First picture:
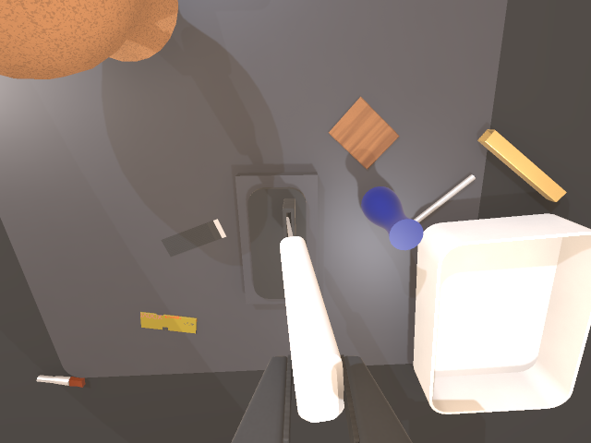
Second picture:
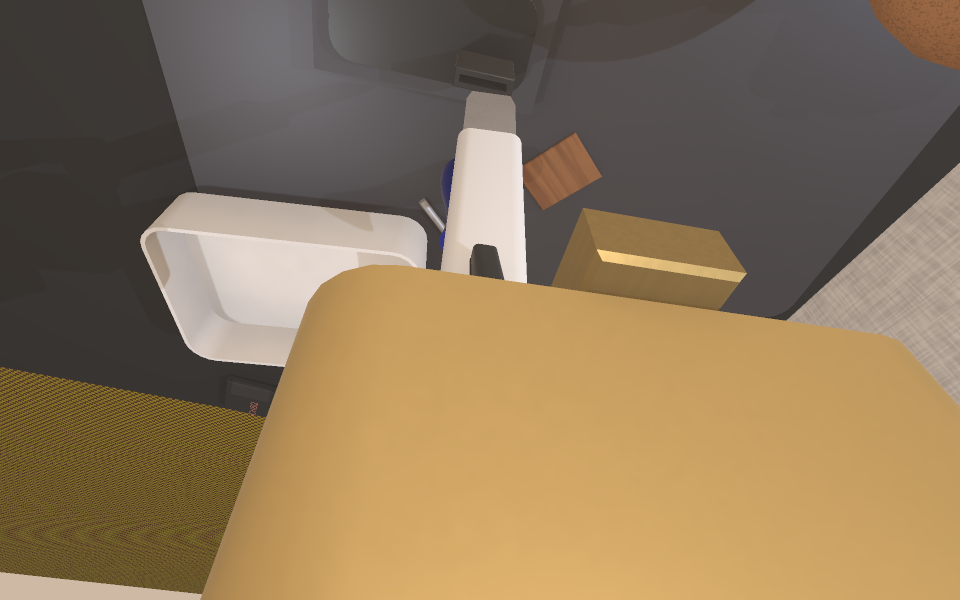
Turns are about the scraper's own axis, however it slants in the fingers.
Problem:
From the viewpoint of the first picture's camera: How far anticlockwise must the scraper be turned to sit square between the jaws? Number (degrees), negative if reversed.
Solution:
-4

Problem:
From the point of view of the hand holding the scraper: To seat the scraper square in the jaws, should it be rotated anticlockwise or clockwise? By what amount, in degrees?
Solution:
Clockwise, 4 deg

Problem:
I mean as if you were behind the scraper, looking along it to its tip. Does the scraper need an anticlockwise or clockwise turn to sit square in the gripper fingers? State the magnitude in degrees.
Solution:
Clockwise, 4 deg

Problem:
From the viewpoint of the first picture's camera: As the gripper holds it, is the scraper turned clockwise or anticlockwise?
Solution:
Anticlockwise
